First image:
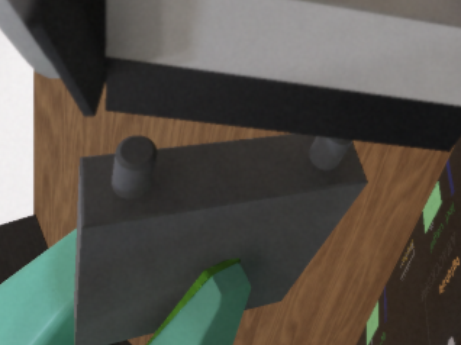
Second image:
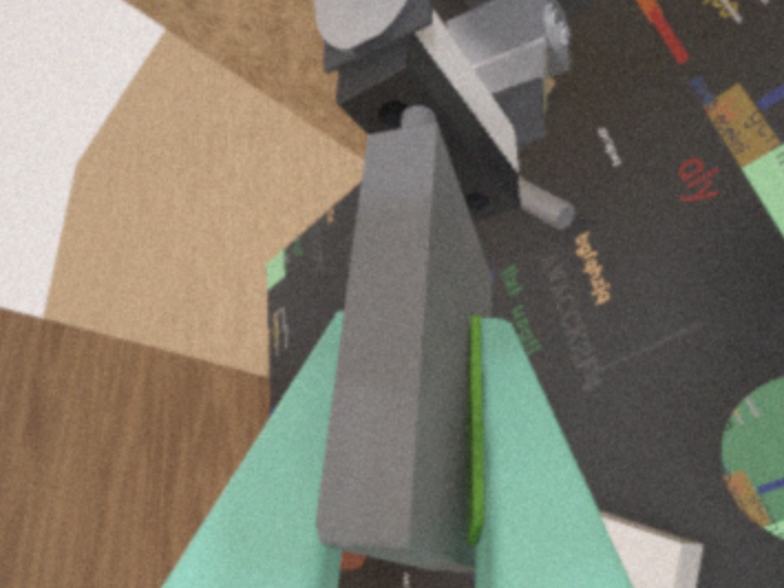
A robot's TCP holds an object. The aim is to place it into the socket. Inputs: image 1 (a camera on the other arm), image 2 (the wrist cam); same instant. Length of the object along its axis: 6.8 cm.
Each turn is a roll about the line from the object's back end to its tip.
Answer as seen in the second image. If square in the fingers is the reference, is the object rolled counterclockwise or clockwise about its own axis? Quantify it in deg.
18.2° counterclockwise
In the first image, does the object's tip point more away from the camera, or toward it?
Toward
